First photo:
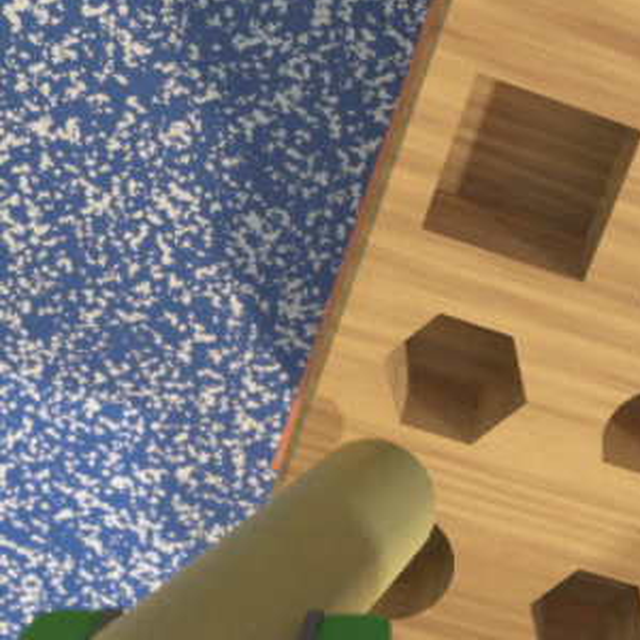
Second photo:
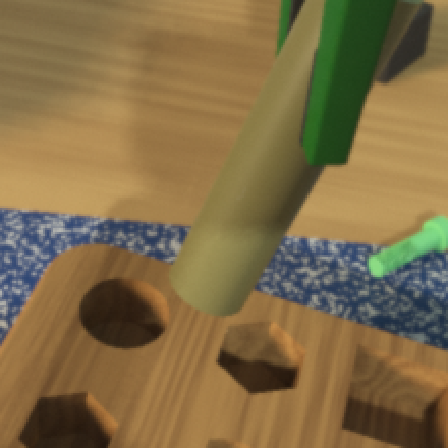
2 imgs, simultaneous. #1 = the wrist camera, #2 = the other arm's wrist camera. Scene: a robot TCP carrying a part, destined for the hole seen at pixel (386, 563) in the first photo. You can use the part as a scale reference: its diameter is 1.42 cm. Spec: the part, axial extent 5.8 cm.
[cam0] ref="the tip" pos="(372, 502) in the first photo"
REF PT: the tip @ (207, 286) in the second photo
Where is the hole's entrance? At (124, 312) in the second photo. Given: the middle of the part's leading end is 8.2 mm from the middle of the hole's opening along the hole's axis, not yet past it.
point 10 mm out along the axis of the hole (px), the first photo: (372, 619)
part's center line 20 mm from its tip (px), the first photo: (301, 571)
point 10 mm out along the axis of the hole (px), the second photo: (129, 275)
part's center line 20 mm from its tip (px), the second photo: (256, 196)
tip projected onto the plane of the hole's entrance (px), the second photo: (200, 316)
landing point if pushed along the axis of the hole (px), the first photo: (384, 461)

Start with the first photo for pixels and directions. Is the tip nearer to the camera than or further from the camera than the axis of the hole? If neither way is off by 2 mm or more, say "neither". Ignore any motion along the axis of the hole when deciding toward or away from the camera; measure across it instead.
nearer

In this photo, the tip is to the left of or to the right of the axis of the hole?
left

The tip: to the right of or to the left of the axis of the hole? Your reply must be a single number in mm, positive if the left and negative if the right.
+3

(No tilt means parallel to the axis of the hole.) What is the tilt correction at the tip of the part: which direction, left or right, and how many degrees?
Left, 12.6°

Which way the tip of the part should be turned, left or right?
It should be turned to the left.

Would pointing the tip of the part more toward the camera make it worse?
No
